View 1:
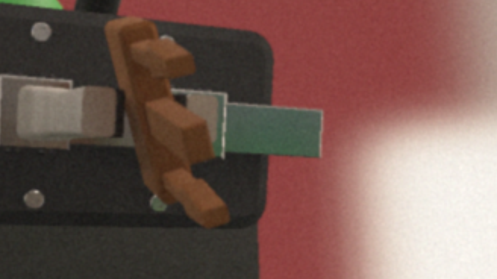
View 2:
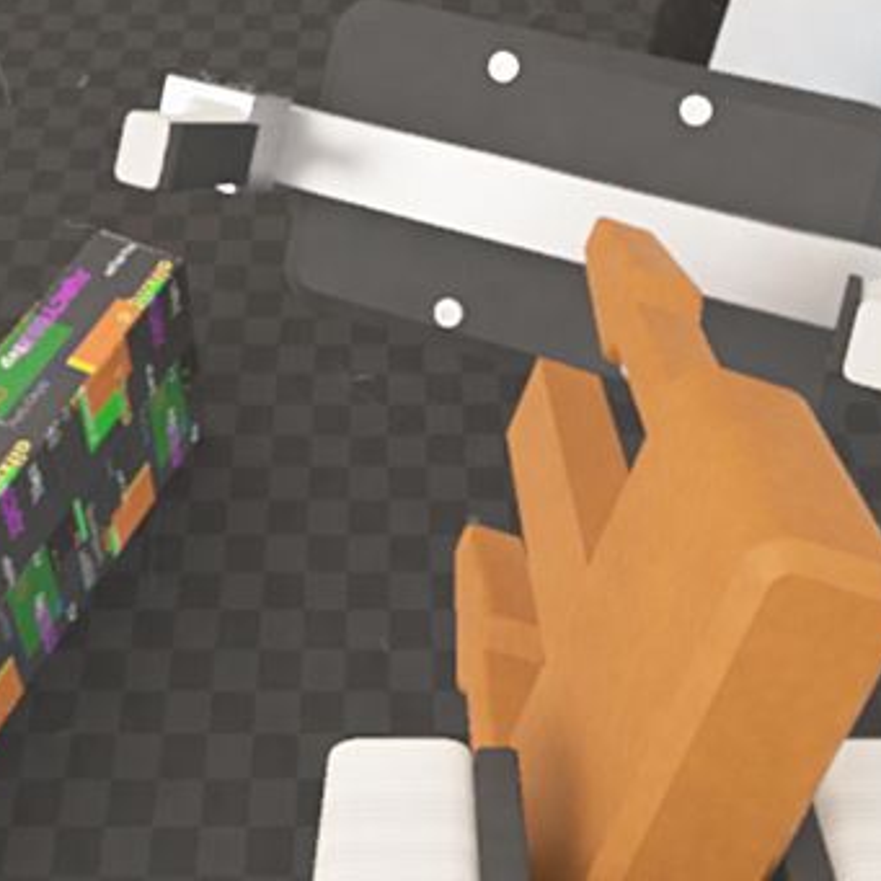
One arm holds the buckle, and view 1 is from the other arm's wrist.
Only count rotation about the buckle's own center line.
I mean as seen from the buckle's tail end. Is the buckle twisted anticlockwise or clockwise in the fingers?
Clockwise
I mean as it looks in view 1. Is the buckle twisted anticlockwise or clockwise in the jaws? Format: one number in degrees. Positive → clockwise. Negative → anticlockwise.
-19
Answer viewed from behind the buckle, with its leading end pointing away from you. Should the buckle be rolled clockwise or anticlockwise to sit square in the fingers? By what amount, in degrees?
19 degrees anticlockwise
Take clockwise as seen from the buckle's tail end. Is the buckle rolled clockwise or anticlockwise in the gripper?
Clockwise
